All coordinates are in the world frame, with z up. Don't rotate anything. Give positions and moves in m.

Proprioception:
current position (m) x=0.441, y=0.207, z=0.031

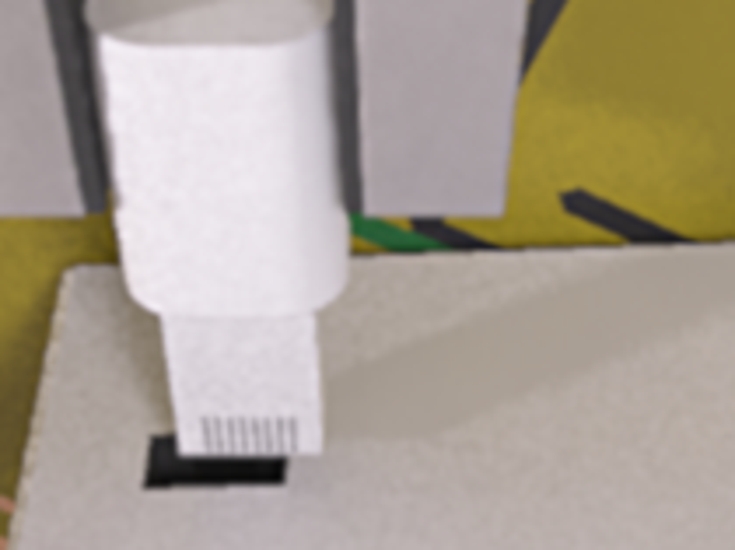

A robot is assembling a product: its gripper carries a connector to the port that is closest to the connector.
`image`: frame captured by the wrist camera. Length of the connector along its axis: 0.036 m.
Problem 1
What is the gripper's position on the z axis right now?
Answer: 0.031
